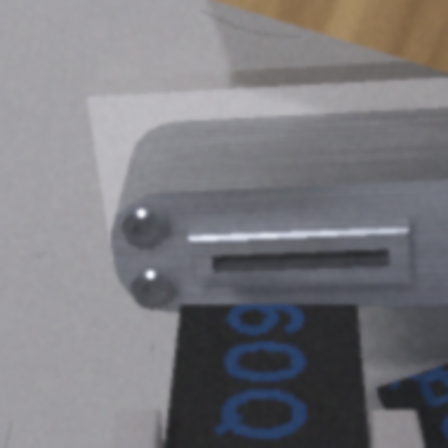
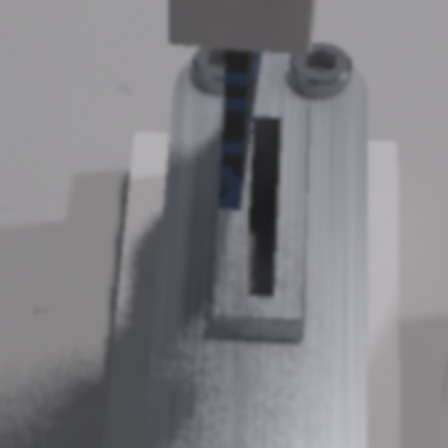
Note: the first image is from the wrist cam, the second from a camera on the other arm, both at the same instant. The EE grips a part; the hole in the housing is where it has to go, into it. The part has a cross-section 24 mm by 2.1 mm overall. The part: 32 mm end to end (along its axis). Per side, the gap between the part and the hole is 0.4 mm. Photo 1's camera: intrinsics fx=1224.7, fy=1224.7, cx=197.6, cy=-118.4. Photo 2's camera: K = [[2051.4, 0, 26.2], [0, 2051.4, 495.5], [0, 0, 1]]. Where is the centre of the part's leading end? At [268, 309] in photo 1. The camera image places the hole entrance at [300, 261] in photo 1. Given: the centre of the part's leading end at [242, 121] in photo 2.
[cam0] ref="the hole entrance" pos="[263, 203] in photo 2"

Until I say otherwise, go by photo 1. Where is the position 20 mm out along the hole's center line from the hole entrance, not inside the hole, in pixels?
[298, 361]
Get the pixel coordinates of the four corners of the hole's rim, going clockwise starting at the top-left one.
[211, 255], [389, 248], [390, 266], [213, 273]
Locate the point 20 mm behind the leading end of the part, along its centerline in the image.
[267, 419]
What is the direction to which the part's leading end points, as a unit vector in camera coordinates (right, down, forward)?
[0.06, -0.33, 0.94]
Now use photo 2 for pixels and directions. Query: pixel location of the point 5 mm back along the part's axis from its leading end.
[244, 83]
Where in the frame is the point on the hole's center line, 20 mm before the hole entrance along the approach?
[274, 50]
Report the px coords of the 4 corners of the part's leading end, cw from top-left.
[243, 35], [264, 37], [240, 212], [218, 210]
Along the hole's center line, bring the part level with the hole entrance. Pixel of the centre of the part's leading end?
[239, 170]
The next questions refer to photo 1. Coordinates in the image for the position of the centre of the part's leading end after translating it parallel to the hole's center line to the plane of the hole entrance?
[270, 277]
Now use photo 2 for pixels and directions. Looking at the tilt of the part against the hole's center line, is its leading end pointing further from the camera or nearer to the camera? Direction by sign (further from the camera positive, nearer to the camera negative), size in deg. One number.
2
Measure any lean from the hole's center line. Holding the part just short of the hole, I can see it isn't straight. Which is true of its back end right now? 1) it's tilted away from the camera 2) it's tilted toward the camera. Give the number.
2
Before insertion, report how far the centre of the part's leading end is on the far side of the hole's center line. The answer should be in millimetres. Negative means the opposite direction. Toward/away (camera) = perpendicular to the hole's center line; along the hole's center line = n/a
4
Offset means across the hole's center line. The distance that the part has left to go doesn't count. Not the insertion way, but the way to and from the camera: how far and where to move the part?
4 mm closer to the camera
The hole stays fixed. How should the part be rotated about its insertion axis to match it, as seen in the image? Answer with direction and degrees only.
counterclockwise 3 degrees
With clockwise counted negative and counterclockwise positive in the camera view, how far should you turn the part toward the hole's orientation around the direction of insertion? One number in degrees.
+3°
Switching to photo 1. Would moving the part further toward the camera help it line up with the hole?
Yes
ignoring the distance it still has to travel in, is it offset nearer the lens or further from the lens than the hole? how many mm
further from the lens, 3 mm
